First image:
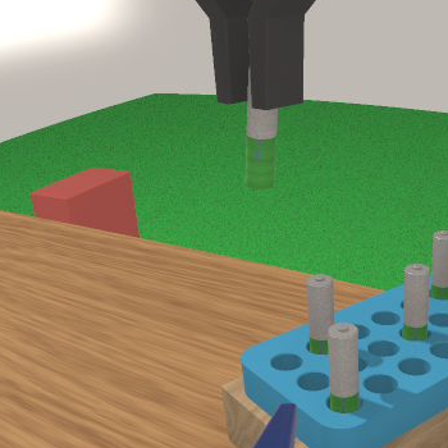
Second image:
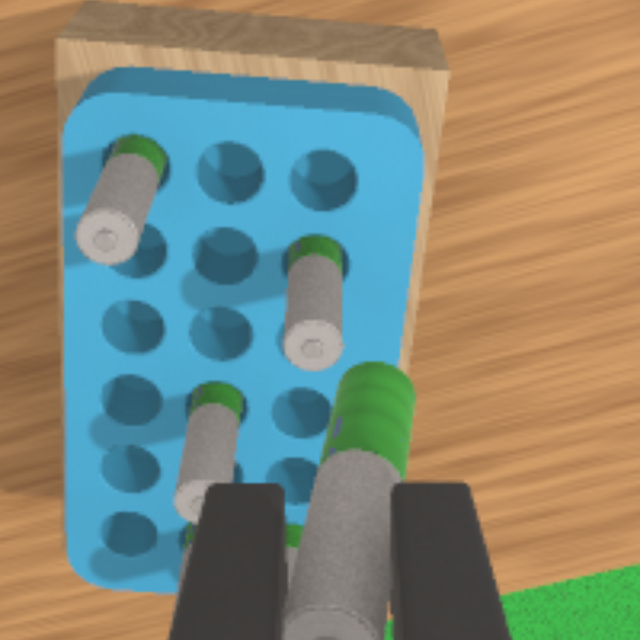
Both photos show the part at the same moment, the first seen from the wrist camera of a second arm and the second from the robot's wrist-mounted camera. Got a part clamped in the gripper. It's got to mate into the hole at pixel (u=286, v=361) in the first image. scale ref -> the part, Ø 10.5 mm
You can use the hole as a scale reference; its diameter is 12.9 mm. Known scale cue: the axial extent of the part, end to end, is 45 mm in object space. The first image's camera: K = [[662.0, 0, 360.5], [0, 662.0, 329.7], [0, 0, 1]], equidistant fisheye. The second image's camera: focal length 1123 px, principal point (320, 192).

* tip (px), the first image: (259, 184)
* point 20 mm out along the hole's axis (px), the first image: (283, 317)
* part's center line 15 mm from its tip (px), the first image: (261, 145)
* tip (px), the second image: (376, 392)
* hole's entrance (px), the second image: (323, 182)
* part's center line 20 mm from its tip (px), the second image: (358, 489)
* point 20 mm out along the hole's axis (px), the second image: (322, 228)
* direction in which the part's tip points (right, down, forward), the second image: [0.15, -0.41, 0.90]
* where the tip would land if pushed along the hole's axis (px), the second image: (362, 177)
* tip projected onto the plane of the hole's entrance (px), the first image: (272, 355)

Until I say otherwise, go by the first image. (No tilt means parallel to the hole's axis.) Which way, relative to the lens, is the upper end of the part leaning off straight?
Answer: Toward the lens

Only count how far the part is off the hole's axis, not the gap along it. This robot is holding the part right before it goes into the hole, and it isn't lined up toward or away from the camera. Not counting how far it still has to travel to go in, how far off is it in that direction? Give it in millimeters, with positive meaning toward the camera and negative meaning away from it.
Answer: -5 mm

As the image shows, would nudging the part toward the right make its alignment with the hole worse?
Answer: No

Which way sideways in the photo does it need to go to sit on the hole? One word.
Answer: right

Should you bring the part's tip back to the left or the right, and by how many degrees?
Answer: The right, 5°

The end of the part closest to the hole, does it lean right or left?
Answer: It leans left.
